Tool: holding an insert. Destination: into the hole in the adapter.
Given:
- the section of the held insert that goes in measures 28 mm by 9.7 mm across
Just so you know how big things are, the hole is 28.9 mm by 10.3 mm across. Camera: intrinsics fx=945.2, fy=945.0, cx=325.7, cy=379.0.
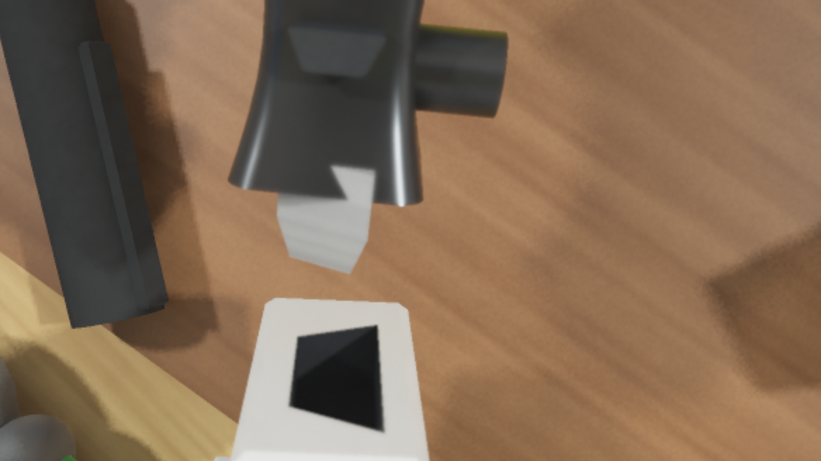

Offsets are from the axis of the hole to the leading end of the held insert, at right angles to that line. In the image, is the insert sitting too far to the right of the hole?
No
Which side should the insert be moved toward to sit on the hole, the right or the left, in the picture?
right
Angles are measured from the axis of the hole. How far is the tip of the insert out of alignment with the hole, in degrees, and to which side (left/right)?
3 degrees, left
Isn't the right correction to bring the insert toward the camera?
Yes
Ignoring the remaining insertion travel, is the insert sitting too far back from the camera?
Yes.
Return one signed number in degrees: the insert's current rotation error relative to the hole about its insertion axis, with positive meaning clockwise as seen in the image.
3
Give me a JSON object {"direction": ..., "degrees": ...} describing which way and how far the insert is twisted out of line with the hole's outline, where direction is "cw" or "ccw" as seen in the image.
{"direction": "cw", "degrees": 3}
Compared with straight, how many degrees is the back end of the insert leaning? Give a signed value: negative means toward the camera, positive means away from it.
-2°
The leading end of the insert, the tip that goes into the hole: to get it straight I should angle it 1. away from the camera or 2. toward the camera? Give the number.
2
